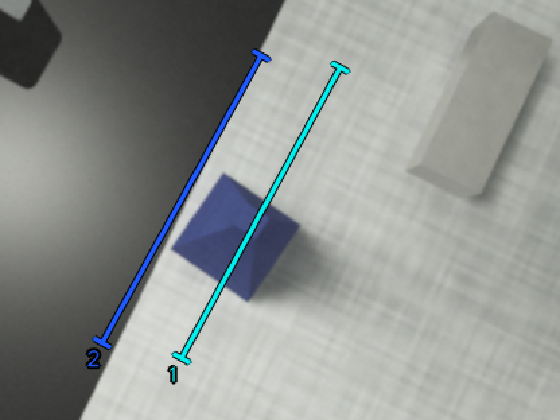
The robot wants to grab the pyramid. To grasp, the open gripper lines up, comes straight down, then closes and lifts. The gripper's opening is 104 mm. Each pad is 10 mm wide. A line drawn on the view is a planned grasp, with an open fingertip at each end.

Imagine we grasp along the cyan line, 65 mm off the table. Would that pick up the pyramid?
Yes.
